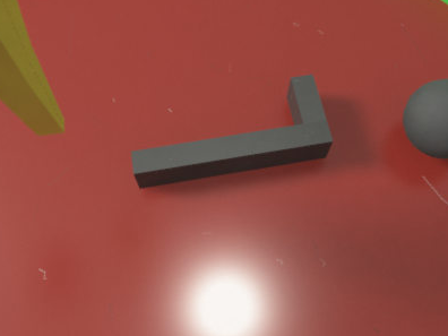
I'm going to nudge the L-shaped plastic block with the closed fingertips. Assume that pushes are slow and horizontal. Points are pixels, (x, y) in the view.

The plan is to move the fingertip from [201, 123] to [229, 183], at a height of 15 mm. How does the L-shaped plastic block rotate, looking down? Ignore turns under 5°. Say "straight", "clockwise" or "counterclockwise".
counterclockwise
